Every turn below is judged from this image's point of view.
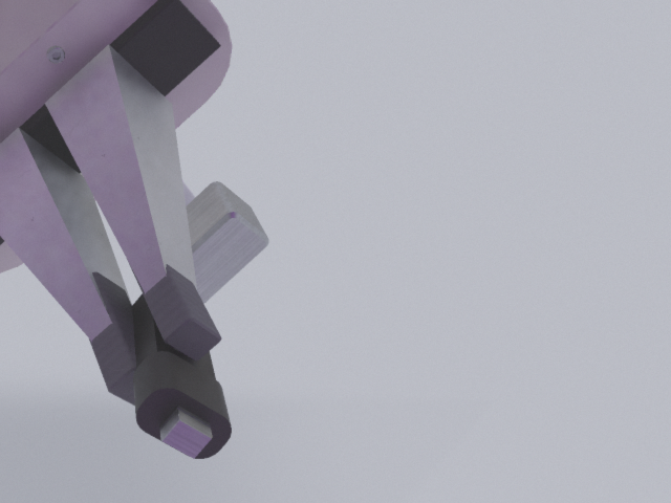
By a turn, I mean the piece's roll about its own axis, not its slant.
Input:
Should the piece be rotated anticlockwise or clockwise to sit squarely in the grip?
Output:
Clockwise
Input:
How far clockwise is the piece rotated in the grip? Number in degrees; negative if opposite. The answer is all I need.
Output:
-9
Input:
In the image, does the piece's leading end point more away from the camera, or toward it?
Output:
Toward
